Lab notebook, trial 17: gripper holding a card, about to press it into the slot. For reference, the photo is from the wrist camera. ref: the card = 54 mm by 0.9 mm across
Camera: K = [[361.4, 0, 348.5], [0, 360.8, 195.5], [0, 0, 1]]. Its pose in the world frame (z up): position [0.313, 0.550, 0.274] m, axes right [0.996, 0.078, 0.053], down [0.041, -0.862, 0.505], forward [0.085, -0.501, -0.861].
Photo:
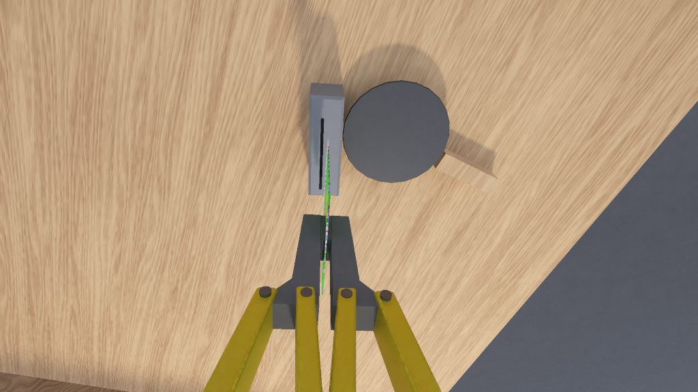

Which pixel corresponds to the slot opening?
x=321, y=155
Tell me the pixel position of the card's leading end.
x=325, y=177
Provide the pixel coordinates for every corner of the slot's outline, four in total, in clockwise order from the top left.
x=320, y=118, x=324, y=118, x=321, y=189, x=319, y=189
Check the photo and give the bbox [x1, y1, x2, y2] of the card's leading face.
[322, 141, 328, 210]
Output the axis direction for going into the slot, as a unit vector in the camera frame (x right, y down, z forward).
[-0.05, -0.51, 0.86]
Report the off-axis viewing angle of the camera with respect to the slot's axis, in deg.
24.0
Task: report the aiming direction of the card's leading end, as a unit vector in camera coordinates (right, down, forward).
[-0.06, -0.44, 0.90]
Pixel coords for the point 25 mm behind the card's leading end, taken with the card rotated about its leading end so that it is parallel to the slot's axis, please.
x=325, y=196
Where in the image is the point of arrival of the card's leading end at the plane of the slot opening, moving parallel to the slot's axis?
x=325, y=165
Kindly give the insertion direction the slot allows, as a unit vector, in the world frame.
[0.00, 0.00, -1.00]
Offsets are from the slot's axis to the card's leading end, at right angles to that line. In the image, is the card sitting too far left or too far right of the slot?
Right
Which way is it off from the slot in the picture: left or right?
Right
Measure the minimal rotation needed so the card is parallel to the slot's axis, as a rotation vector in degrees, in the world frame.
[4, 0, 0]
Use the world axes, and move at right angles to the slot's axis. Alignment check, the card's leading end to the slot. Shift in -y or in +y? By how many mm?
7.6 mm +y
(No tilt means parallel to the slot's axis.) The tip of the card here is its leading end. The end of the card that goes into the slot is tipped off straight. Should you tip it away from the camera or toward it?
toward
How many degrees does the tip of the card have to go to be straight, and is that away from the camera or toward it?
4.2°, toward the camera
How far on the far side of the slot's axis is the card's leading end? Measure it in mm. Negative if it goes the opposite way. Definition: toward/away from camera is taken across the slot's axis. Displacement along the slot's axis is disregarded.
7.7
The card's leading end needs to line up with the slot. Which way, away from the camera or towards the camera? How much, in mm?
7.7 mm towards
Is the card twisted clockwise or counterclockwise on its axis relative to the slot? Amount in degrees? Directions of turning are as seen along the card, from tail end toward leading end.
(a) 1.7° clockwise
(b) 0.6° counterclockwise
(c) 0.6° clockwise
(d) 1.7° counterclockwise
a
